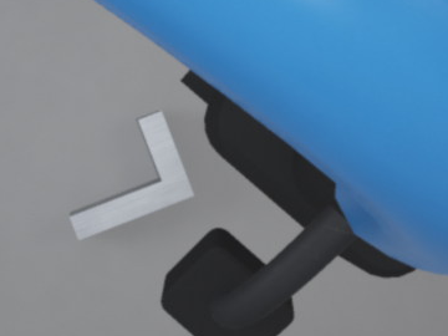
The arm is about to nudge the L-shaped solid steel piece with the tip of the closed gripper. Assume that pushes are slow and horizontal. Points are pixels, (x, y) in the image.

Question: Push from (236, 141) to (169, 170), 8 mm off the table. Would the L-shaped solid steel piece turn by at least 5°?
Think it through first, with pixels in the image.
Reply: In the image, it goes mostly left.
The center of mass is at (140, 183).
The push's line passes through the center of mass.
Pushing left, through the center of mass, slides it with almost no turn.
Answer: No.
